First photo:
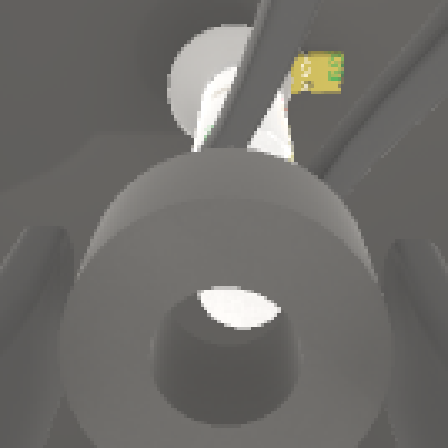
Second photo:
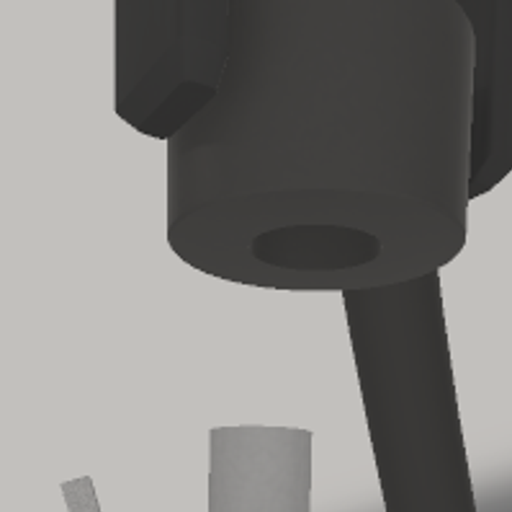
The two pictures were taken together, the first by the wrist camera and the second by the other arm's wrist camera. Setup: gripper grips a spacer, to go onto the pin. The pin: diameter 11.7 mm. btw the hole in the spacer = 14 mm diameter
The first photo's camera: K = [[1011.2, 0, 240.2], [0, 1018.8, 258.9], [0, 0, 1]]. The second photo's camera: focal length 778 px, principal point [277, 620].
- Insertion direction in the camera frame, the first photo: [0.00, -0.35, 0.94]
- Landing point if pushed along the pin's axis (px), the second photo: [311, 427]
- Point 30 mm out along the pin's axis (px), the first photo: [243, 398]
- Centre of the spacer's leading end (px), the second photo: [315, 249]
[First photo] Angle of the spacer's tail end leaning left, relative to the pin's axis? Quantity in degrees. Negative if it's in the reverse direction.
0
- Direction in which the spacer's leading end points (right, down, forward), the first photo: [0.00, -0.35, 0.94]
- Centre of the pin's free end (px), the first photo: [243, 286]
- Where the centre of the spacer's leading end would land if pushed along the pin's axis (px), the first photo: [229, 231]
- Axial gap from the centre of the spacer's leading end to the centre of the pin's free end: 18 mm
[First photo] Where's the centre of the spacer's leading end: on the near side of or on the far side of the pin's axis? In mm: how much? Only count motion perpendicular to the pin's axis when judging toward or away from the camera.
Near side, 7 mm
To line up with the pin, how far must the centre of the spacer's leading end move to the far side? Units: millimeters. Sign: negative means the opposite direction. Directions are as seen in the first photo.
+7
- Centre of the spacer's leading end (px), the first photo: [227, 286]
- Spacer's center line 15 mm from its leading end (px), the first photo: [226, 345]
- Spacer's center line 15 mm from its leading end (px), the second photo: [319, 94]
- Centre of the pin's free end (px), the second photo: [260, 432]
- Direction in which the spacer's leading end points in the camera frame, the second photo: [-0.02, 0.99, 0.13]
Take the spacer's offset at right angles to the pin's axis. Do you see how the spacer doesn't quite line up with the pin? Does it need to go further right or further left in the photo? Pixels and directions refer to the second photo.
It needs to go further left.
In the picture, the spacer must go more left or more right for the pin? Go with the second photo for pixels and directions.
More left
